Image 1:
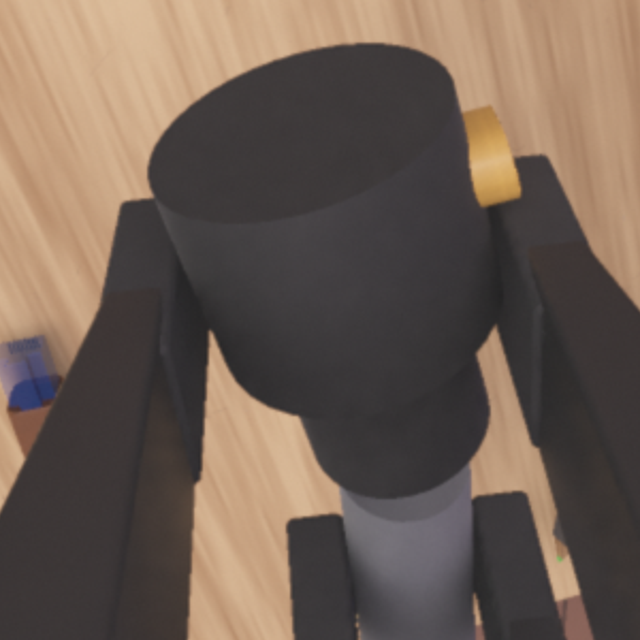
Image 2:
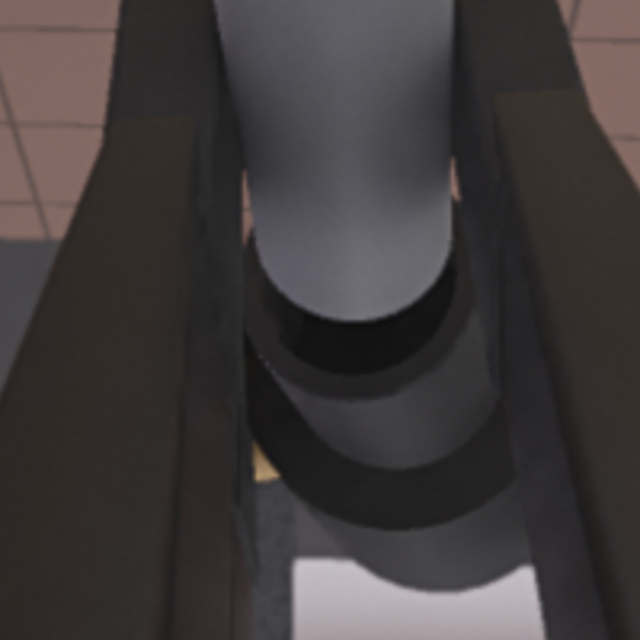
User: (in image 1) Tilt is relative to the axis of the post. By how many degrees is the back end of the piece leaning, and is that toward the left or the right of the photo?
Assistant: 10.3°, toward the left.

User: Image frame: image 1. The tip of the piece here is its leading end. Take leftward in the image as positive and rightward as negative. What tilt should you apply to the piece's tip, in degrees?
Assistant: 10.3°

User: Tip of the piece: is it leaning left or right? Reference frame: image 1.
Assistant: Right.

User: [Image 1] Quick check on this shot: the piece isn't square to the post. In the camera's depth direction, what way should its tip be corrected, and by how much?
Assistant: Away from the camera, 4.5°

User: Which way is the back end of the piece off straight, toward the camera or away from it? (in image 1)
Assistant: Away from the camera, by 4.5°.
